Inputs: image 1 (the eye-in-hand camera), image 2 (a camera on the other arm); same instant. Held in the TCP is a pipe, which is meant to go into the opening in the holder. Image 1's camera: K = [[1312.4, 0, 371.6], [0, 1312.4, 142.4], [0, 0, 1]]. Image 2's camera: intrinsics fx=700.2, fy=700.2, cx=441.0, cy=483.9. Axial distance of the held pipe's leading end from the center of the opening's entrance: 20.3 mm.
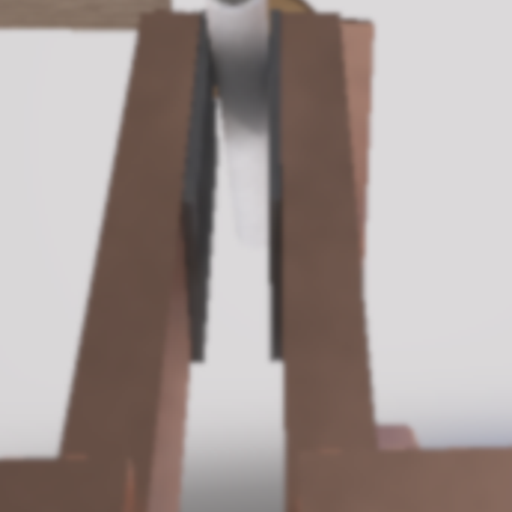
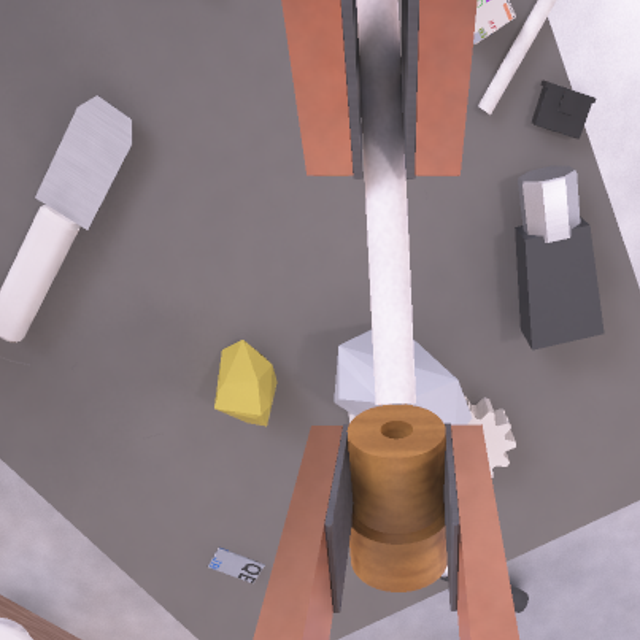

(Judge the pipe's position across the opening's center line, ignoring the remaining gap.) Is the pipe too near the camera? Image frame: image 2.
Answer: Yes
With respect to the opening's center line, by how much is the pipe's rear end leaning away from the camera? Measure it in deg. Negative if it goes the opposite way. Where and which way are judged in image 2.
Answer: 34
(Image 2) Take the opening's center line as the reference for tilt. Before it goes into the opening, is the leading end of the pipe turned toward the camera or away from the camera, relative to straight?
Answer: toward
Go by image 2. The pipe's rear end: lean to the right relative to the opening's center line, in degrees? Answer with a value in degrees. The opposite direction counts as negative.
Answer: -1
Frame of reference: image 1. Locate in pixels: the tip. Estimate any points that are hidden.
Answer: (257, 229)
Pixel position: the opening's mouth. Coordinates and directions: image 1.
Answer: (261, 54)
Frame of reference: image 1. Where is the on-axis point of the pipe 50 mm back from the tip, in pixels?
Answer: (239, 39)
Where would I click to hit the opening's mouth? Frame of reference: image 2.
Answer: (396, 429)
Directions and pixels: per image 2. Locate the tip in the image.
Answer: (395, 404)
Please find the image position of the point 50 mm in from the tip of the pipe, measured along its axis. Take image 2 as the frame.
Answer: (380, 63)
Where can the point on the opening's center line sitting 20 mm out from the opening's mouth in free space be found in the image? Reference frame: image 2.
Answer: (394, 336)
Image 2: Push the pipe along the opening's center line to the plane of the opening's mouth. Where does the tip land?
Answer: (398, 506)
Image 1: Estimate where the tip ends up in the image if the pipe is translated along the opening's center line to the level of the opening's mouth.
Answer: (260, 207)
